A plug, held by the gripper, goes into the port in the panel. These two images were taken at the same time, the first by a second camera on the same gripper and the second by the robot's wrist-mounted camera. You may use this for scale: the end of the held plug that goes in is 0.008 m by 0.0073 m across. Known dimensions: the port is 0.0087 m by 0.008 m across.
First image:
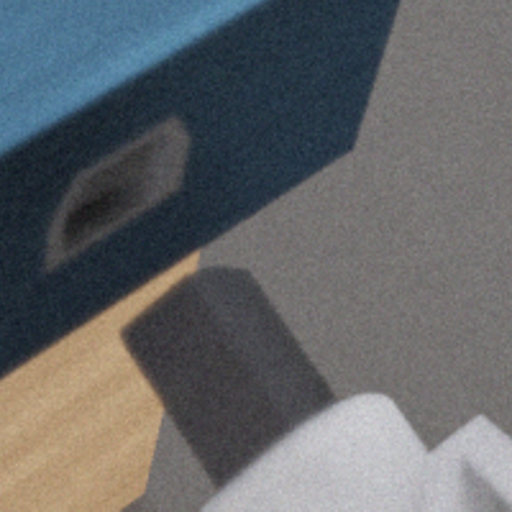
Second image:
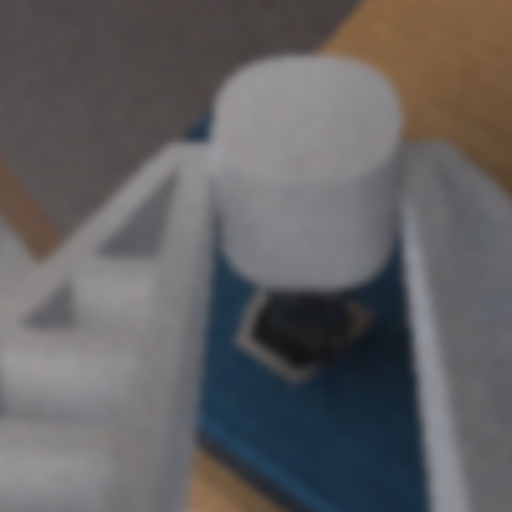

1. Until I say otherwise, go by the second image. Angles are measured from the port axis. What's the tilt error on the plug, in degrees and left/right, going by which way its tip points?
7° left
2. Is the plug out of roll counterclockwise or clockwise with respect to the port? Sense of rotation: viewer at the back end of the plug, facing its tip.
counterclockwise
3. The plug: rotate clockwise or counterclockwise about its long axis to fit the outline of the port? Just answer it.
clockwise
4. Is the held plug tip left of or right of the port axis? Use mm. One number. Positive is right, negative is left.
2.0
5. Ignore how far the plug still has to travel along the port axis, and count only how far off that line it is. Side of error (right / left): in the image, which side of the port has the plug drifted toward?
Right
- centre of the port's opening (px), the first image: x=119, y=188
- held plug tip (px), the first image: x=175, y=303
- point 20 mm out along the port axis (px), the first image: x=321, y=424
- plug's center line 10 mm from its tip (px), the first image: x=264, y=437
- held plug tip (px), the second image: x=309, y=290
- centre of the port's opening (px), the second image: x=298, y=325
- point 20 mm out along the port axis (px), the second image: x=268, y=234
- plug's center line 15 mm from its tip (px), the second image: x=308, y=213
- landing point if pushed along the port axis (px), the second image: x=318, y=324
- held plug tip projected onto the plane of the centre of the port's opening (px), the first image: x=97, y=211
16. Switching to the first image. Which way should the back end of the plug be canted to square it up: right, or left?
It should be canted right.
